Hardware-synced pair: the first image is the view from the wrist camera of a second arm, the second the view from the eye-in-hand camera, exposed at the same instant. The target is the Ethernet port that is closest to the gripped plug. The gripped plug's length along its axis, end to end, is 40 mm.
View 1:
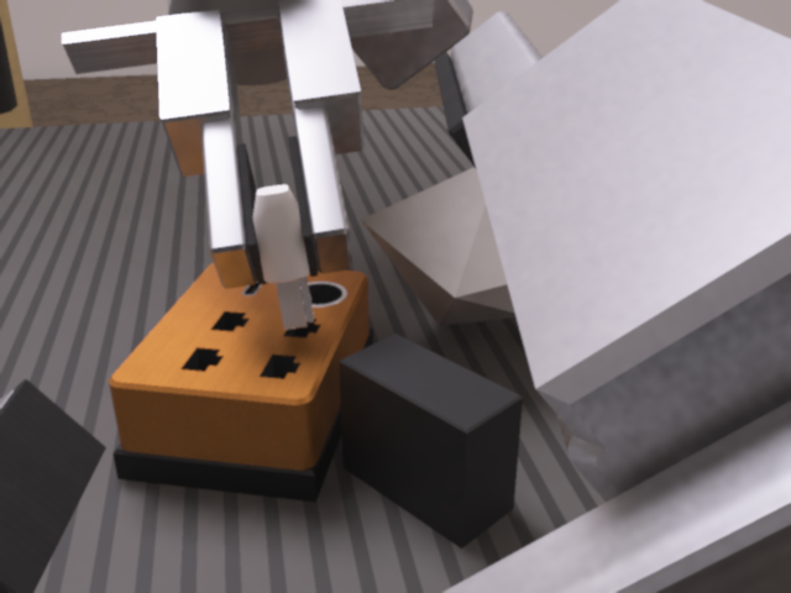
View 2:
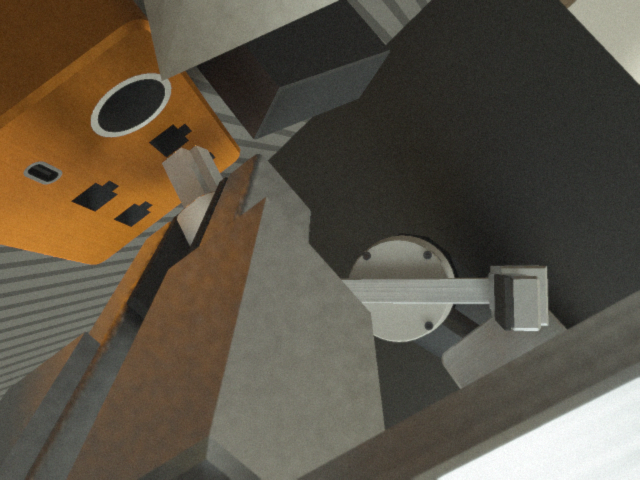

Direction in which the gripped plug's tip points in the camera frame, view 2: [-0.47, -0.83, 0.28]
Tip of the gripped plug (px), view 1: (295, 321)
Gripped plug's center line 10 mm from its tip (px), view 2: (202, 191)
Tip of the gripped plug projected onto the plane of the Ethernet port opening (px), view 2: (176, 147)
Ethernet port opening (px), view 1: (300, 327)
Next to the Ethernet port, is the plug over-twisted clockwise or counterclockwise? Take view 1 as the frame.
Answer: counterclockwise
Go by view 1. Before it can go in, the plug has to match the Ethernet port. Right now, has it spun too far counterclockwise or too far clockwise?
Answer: counterclockwise
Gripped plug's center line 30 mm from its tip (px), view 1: (278, 223)
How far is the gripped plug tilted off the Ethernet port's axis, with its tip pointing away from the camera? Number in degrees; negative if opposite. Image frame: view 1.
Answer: -9.2
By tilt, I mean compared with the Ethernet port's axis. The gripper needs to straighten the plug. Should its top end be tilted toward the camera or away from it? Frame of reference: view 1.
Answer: toward
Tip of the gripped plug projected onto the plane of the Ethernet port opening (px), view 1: (296, 334)
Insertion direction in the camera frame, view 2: [-0.61, -0.78, 0.16]
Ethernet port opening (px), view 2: (169, 141)
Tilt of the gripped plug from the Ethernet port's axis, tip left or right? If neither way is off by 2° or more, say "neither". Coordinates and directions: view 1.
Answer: Right
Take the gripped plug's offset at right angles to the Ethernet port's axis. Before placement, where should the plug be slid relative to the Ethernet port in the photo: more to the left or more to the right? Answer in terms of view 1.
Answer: It should be slid more to the right.
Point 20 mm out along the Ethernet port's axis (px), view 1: (296, 267)
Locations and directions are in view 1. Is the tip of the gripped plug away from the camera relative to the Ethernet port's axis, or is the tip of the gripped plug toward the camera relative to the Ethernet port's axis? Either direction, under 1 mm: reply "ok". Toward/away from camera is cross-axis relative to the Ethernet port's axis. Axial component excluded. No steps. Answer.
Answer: Toward
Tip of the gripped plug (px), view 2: (185, 159)
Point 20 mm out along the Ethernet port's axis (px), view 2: (216, 203)
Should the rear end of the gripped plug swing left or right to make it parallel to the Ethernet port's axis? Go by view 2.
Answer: Right
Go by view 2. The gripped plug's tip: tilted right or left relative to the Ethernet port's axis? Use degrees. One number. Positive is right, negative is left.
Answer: 8.9
